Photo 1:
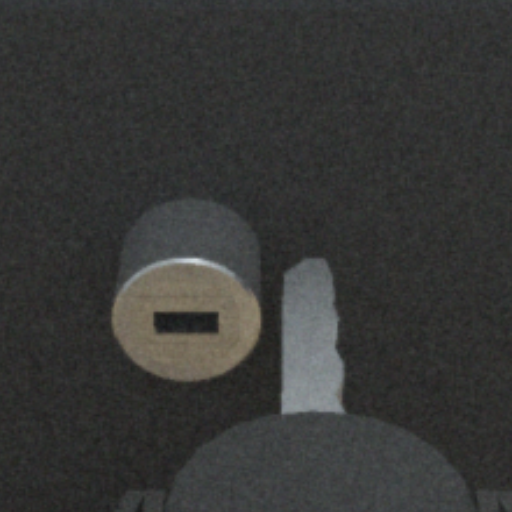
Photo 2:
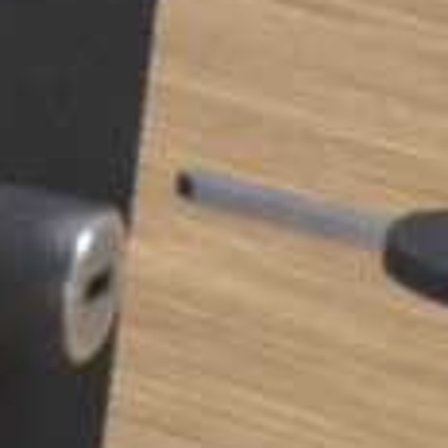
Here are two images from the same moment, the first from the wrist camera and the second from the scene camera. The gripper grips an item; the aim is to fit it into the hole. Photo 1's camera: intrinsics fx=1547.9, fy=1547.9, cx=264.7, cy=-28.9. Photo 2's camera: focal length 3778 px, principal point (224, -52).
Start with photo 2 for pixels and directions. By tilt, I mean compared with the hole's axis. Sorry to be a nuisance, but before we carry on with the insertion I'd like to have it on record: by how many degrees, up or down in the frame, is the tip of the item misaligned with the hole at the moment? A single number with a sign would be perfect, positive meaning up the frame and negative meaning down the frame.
+2°
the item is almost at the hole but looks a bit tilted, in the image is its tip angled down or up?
its tip is angled up.
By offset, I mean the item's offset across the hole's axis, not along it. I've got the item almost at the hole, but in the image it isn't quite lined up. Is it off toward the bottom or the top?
top
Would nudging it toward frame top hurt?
Yes
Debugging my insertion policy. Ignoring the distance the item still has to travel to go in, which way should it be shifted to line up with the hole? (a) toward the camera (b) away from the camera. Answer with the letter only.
a
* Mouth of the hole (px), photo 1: (186, 322)
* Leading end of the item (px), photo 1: (314, 268)
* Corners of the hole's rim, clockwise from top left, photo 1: (153, 311), (218, 311), (218, 333), (154, 333)
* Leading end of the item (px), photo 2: (179, 179)
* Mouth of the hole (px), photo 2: (97, 285)
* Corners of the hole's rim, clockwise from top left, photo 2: (86, 280), (112, 264), (108, 290), (83, 307)
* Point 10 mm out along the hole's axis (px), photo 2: (181, 305)
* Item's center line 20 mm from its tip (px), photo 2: (343, 222)
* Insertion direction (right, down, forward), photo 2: [-0.93, -0.19, 0.31]
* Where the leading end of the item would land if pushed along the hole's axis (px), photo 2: (156, 174)
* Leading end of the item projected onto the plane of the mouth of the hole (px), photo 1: (314, 253)
